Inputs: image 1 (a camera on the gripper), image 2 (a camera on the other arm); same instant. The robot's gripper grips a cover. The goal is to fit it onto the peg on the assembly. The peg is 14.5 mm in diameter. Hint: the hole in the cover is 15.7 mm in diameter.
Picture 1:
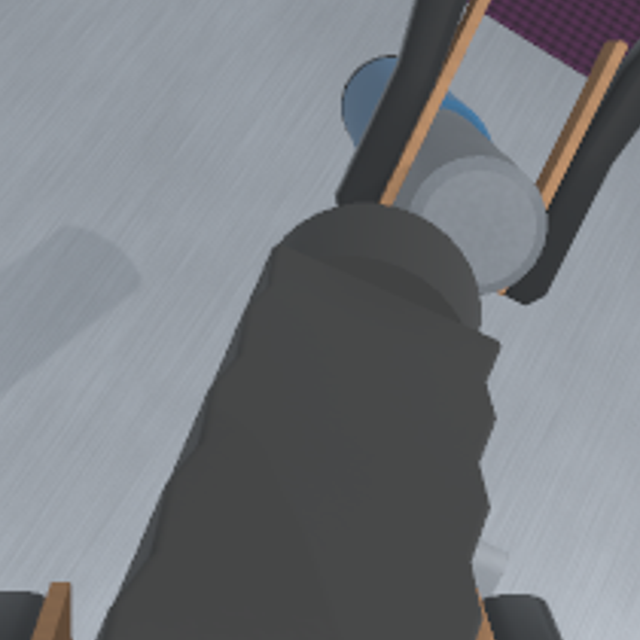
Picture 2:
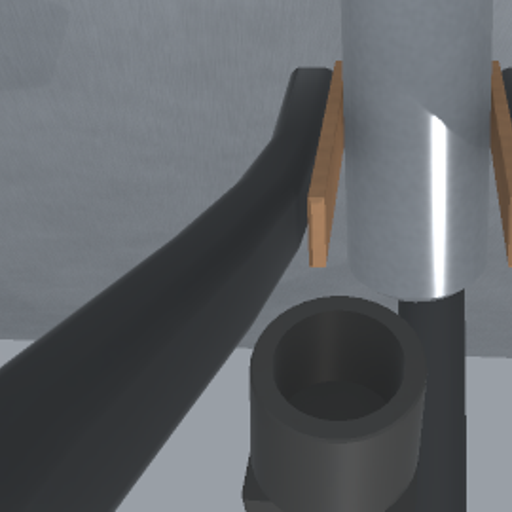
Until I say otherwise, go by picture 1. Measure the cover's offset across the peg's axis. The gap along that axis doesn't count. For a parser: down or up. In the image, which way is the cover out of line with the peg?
down

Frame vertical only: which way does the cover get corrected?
Toward the top

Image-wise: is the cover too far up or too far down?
Too far down

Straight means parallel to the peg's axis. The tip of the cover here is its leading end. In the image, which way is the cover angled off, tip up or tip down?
Tip up

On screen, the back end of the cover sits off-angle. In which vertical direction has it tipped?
Down

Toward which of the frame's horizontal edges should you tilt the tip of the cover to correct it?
Toward the bottom edge

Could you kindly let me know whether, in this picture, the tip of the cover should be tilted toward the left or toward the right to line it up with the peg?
The tip should be tilted toward the left.

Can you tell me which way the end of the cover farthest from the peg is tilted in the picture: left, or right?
Left

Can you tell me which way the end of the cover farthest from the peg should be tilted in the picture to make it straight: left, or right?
Right

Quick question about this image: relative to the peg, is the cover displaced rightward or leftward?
It's displaced leftward.

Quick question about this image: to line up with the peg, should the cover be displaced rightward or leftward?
It should be displaced rightward.
